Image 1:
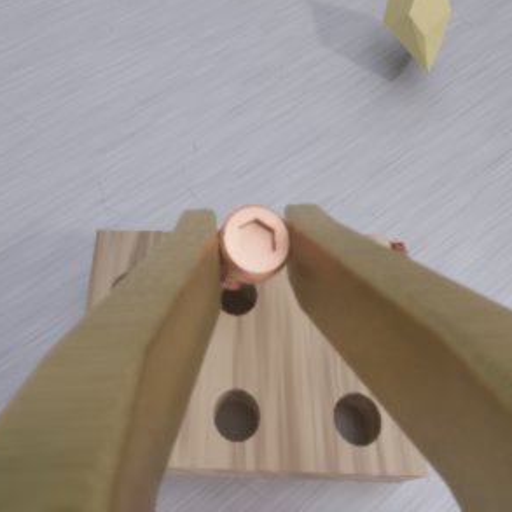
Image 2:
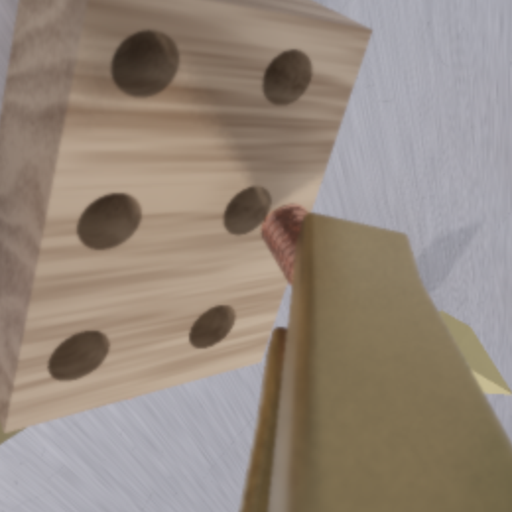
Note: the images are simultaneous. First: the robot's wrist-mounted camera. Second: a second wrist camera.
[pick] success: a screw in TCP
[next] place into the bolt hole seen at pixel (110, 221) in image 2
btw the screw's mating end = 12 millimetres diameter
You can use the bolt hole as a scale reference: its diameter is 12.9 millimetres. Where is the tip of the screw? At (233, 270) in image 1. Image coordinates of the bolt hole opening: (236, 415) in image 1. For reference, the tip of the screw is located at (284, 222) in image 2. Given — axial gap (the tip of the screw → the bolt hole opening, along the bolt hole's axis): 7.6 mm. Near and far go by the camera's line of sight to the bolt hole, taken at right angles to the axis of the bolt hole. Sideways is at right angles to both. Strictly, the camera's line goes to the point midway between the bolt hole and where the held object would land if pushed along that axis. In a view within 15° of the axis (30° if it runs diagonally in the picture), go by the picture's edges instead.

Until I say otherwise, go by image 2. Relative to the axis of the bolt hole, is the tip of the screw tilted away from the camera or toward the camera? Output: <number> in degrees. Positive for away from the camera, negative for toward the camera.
-0.8
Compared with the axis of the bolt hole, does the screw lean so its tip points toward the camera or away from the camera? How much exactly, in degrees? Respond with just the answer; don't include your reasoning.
Toward, 0.8°
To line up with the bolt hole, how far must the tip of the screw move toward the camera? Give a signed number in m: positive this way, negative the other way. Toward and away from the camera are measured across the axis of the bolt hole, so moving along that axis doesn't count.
+0.0271
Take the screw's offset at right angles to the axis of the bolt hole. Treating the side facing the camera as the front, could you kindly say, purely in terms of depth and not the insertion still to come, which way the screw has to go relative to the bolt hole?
Toward the front
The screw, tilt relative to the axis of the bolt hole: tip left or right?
Right
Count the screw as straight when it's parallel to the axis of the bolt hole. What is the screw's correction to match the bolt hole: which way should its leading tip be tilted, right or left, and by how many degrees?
Left, 11.6 degrees
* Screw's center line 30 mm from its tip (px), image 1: (252, 244)
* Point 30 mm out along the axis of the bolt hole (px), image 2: (181, 316)
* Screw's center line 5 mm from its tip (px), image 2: (293, 237)
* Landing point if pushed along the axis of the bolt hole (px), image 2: (265, 205)
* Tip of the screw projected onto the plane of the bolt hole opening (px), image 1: (233, 278)
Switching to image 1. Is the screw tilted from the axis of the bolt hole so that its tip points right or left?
Left
